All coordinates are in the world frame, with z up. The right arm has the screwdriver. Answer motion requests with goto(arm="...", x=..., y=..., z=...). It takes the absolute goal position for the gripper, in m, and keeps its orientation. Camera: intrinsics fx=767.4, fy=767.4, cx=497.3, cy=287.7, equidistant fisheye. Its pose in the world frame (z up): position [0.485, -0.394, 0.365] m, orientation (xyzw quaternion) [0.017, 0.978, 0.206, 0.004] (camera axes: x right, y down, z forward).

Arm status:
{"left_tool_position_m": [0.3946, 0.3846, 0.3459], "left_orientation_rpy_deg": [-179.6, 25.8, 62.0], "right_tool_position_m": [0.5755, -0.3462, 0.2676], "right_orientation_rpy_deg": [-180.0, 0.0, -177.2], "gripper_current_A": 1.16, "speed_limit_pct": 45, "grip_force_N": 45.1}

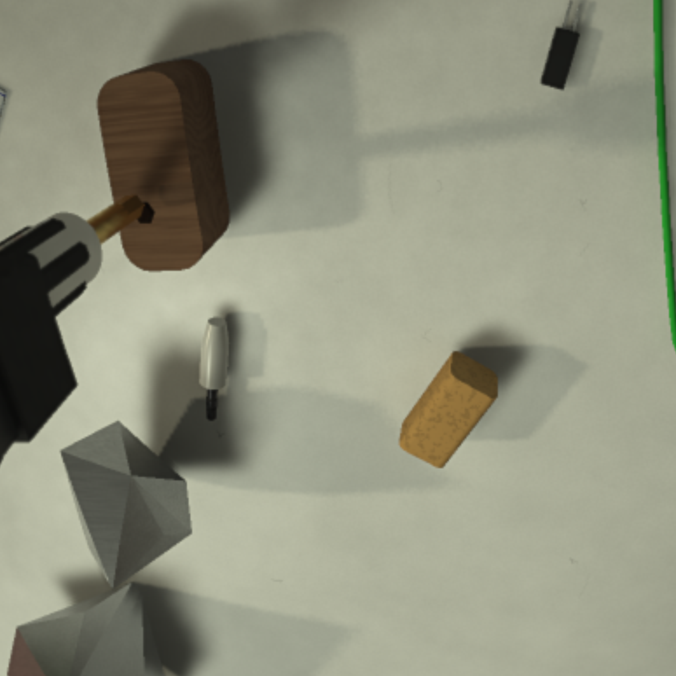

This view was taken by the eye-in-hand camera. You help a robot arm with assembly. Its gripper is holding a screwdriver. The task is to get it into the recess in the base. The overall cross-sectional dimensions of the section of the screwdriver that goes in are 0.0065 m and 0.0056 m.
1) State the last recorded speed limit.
45%
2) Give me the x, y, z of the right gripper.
[0.5755, -0.3462, 0.2676]
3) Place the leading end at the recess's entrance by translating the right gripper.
goto(arm="right", x=0.5753, y=-0.3428, z=0.2631)
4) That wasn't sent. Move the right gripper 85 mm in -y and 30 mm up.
goto(arm="right", x=0.5755, y=-0.4312, z=0.2976)
